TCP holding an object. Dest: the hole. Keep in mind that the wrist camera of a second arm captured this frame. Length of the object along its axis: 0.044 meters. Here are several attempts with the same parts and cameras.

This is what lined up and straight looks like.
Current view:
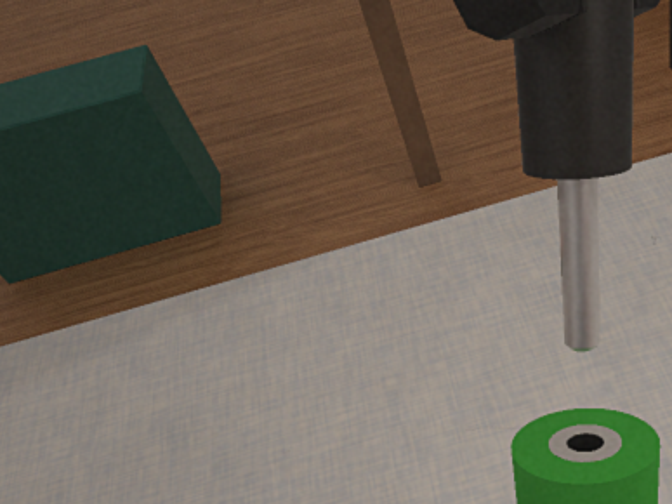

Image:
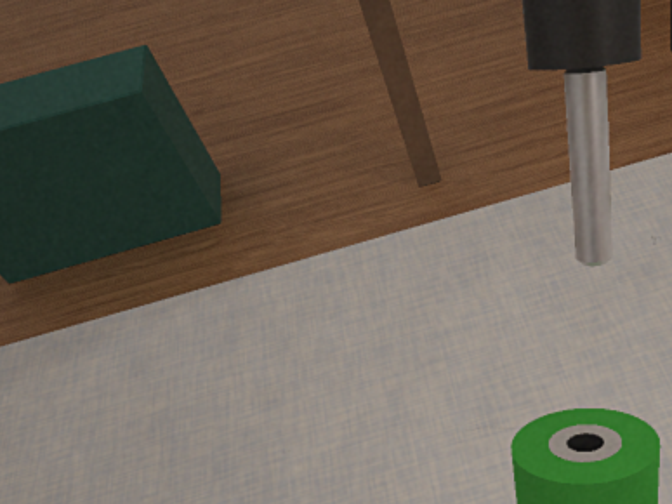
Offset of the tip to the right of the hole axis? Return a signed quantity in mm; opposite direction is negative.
1.6
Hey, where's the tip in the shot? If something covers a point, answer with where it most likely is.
(594, 262)
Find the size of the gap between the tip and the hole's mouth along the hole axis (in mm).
20.5

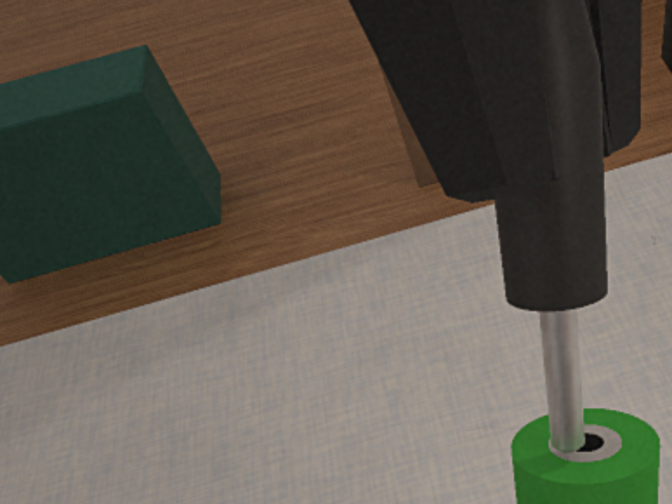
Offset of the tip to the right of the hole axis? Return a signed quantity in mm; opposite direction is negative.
-2.1
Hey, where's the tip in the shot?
(568, 446)
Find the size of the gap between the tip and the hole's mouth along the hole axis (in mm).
1.3

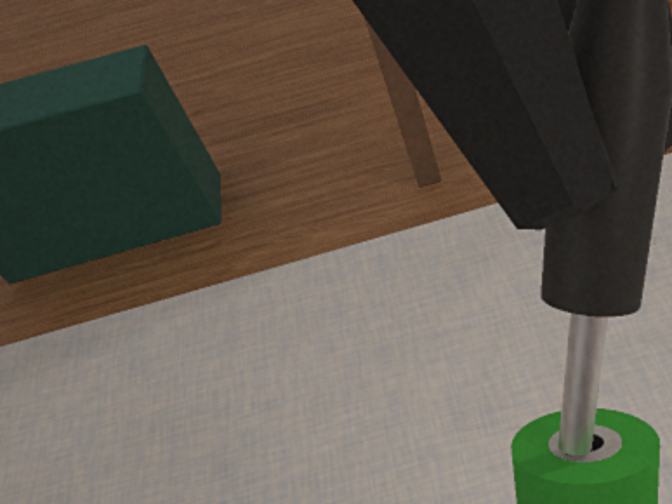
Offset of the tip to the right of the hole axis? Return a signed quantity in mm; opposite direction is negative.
-1.3
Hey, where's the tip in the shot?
(574, 451)
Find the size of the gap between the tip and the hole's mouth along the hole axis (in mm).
0.3
